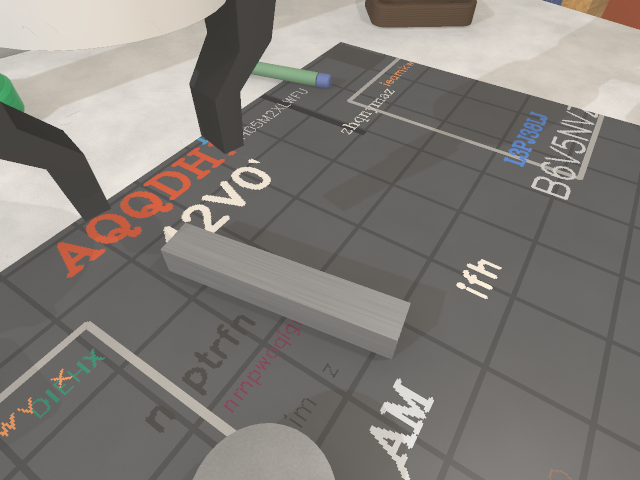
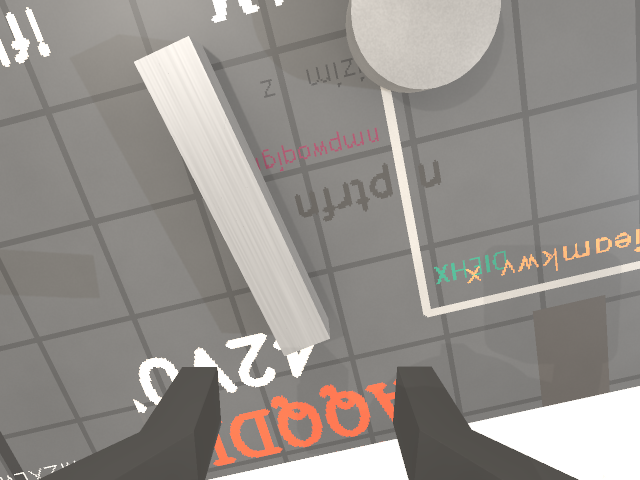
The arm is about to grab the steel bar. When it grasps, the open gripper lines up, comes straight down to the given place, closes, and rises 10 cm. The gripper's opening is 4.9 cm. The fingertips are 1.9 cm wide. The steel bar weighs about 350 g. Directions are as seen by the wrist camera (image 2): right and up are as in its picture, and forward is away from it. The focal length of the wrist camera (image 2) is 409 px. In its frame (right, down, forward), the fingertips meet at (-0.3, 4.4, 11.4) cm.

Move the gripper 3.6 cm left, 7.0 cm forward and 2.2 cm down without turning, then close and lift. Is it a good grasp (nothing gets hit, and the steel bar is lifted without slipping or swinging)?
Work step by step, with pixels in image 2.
Open fingertips: (177, 385) and (286, 385)
Their height above the table: 1.0 cm
Way in: clear.
Between the pads: nothing. They close 1.0 cm to the side of it.
Answer: No.

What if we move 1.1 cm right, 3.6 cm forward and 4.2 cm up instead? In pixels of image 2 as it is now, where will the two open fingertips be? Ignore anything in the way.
(273, 245) and (406, 245)

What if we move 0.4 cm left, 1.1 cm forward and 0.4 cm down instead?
(215, 394) and (374, 393)

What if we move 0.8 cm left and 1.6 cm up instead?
(192, 337) and (368, 337)

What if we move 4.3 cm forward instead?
(247, 353) and (374, 353)

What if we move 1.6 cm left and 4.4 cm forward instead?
(205, 352) and (332, 352)

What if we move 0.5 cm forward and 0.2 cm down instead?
(223, 395) and (391, 395)

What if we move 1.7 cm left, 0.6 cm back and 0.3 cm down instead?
(147, 415) and (333, 414)

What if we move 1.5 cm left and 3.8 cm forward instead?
(203, 357) and (335, 357)
